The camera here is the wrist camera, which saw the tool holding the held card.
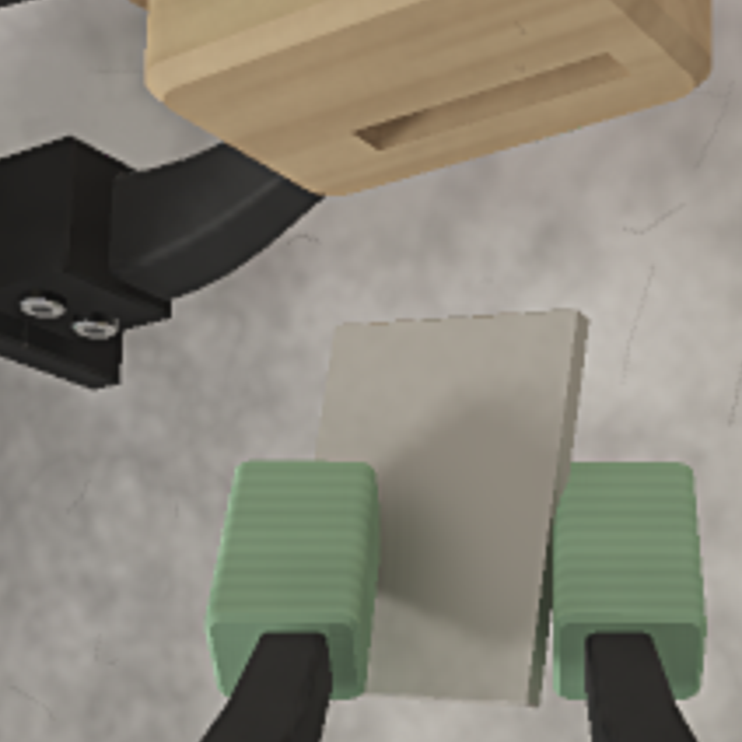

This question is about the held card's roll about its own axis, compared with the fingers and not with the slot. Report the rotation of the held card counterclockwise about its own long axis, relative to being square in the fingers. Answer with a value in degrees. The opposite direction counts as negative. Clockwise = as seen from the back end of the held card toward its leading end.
29.1

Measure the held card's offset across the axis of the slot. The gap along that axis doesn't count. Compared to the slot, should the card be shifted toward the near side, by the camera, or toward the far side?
Toward the near side, 2 mm.

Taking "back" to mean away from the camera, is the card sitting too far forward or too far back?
too far back

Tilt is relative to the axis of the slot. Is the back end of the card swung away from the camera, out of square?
Yes

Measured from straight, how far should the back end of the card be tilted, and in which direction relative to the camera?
2.1°, toward the camera

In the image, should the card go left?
No

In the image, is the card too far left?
Yes

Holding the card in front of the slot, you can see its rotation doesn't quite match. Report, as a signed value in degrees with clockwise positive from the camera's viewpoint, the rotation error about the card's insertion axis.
+3.0 degrees
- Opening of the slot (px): [486, 104]
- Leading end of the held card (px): [458, 320]
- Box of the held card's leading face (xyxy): [335, 307, 590, 332]
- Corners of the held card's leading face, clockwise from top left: [335, 324], [577, 307], [590, 317], [349, 332]
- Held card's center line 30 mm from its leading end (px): [407, 674]
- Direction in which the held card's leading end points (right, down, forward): [0.12, -0.98, 0.16]
